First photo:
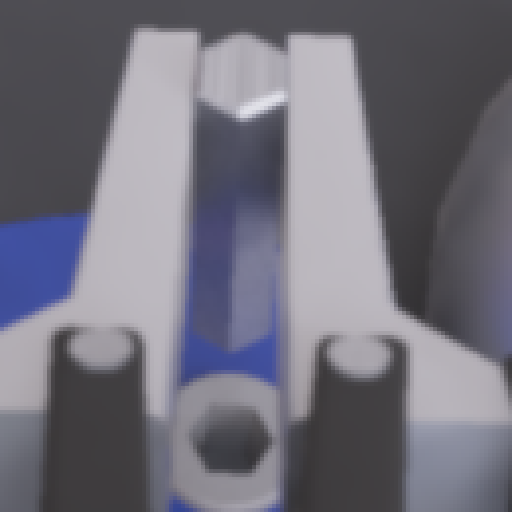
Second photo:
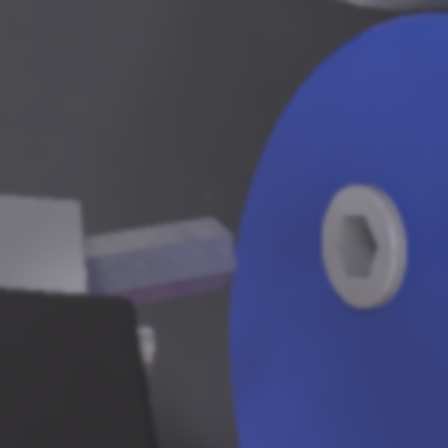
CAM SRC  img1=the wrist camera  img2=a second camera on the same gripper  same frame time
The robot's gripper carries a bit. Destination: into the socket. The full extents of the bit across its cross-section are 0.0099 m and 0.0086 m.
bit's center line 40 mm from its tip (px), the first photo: (240, 109)
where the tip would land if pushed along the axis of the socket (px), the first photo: (215, 406)
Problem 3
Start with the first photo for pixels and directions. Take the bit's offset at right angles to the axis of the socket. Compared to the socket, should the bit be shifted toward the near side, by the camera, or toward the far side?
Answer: Toward the near side, 3.7 mm.
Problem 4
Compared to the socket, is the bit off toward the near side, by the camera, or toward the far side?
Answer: Toward the far side, 3.7 mm.
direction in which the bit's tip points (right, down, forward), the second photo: [0.88, -0.10, 0.47]
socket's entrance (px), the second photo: (355, 246)
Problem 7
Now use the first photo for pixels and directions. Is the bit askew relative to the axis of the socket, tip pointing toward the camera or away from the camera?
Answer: away
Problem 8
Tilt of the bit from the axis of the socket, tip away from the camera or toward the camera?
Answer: away
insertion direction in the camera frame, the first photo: [-0.14, 0.70, 0.70]
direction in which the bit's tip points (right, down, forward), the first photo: [-0.07, 0.65, 0.76]
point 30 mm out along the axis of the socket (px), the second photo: (171, 257)
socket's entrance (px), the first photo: (230, 438)
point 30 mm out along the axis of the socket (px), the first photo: (257, 295)
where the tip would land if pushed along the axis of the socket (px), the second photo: (337, 245)
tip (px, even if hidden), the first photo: (231, 315)
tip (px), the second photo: (220, 251)
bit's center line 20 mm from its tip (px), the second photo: (94, 273)
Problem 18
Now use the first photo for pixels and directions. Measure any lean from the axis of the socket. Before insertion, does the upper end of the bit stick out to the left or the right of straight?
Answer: left
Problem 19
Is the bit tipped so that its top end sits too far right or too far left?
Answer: left
